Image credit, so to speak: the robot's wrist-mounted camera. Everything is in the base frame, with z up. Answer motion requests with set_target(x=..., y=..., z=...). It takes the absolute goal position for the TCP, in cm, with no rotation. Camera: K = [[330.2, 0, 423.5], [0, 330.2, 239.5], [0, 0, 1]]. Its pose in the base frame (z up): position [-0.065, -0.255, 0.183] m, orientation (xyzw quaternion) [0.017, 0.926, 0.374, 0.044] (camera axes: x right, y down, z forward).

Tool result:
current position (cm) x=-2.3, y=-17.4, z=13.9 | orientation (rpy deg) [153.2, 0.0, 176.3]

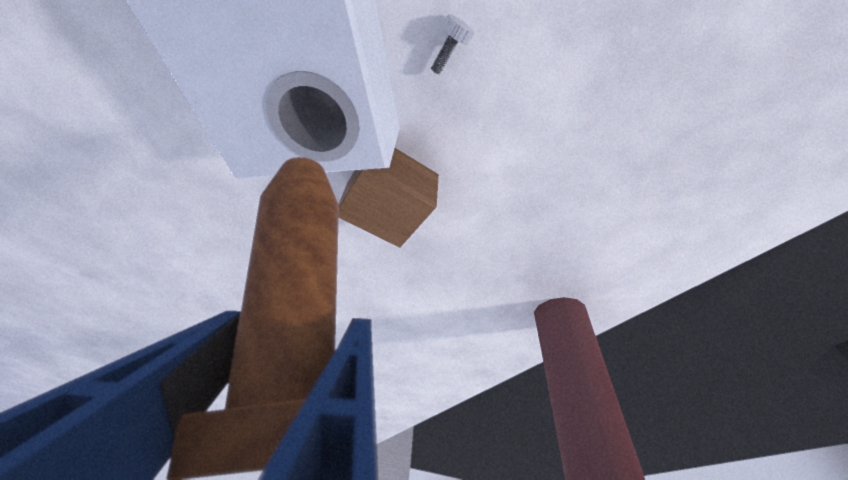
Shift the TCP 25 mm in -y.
set_target(x=-2.3, y=-19.9, z=13.9)

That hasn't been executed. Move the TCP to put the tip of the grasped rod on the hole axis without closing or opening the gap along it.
set_target(x=-1.4, y=-17.5, z=13.9)

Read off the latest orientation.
[153.2, 0.0, 176.3]
